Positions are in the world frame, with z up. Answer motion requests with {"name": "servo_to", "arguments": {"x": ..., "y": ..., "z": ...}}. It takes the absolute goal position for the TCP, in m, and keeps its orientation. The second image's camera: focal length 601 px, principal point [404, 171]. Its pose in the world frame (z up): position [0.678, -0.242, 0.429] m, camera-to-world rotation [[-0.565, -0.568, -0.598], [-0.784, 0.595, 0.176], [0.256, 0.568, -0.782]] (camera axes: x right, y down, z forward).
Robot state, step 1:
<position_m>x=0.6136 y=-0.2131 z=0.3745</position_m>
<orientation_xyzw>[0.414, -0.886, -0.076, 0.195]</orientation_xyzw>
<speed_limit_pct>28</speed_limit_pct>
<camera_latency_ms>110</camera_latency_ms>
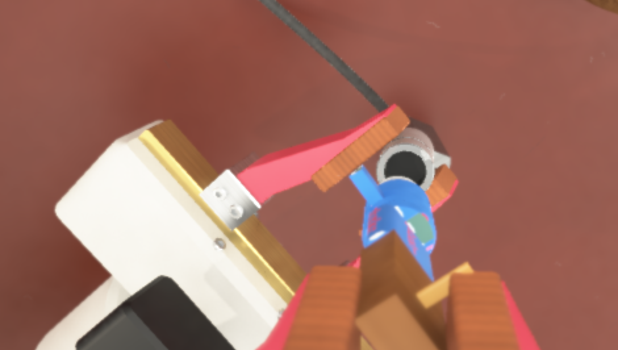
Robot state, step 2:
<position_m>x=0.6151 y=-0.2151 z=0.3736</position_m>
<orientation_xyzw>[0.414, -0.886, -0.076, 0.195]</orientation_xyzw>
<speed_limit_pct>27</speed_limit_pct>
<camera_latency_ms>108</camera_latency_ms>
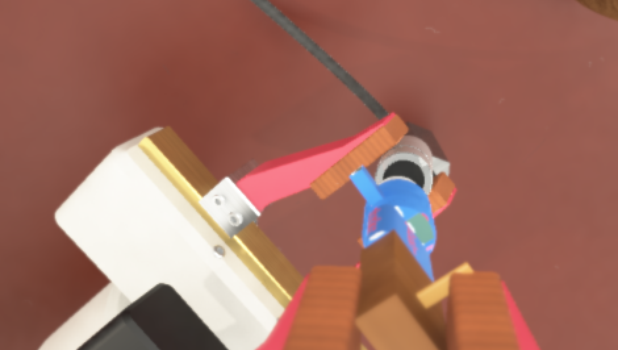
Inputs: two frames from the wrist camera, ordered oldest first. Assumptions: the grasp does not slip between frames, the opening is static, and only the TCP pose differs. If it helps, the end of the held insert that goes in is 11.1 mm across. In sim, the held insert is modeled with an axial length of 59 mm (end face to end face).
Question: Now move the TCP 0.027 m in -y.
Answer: {"name": "servo_to", "arguments": {"x": 0.6151, "y": -0.2421, "z": 0.3736}}

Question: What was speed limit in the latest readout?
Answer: 27%

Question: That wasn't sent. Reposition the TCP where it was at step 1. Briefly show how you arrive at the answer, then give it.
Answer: Now at x=0.6151 y=-0.2151 z=0.3736
Move by x=-0.0015 y=0.0020 z=0.0009
x: 0.6151 - 0.0015 = 0.6136
y: -0.2151 + 0.0020 = -0.2131
z: 0.3736 + 0.0009 = 0.3745
So: {"name": "servo_to", "arguments": {"x": 0.6136, "y": -0.2131, "z": 0.3745}}
